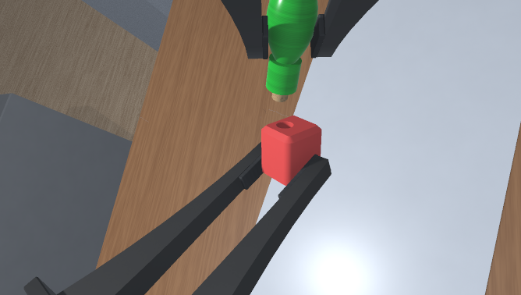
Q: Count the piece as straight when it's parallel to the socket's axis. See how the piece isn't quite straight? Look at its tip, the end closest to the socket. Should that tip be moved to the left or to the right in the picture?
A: Right

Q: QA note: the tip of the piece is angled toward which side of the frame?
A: Left

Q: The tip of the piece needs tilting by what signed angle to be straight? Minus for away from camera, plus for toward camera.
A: +13°

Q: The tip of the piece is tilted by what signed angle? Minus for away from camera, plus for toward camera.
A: -13°

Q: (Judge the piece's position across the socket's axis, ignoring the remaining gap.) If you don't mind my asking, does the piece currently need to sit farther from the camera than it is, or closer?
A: closer

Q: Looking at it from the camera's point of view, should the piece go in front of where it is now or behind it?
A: front

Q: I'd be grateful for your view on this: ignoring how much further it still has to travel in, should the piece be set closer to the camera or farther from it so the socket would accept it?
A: closer

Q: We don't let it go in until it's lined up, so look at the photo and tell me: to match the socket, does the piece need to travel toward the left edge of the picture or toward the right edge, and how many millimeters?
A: Toward the right edge, 2 mm

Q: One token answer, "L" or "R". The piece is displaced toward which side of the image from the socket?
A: L

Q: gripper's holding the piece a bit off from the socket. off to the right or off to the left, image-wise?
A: to the left
